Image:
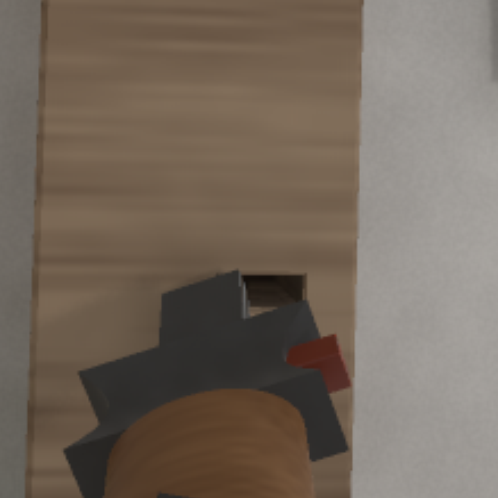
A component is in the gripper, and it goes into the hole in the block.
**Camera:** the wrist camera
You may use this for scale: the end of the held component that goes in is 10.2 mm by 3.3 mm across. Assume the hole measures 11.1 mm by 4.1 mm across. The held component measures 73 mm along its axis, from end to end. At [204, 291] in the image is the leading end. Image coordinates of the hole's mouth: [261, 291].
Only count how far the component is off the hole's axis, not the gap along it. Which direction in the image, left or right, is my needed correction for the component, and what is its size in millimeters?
Right, 7.5 mm

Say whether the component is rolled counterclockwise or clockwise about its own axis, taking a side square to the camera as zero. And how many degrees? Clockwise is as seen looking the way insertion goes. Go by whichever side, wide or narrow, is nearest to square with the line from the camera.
18.9° counterclockwise

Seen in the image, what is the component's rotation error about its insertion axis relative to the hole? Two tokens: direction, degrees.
anticlockwise 22.2

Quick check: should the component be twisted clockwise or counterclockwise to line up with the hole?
clockwise

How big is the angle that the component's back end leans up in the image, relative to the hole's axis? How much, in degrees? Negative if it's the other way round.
-15.9

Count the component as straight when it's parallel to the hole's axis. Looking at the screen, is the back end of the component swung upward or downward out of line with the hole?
downward

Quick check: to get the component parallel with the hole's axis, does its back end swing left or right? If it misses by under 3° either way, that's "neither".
right

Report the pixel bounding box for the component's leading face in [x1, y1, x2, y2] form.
[164, 269, 245, 314]

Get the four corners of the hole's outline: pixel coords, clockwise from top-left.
[218, 275], [304, 275], [303, 308], [217, 308]

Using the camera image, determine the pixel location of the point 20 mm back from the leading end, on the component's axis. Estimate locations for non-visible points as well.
[205, 377]

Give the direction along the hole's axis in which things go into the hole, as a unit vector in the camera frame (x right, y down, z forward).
[-0.14, 0.03, 0.99]

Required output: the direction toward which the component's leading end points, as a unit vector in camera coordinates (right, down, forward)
[0.00, -0.24, 0.97]

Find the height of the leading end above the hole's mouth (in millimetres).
1.5

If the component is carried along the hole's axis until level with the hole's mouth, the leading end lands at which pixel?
[203, 289]
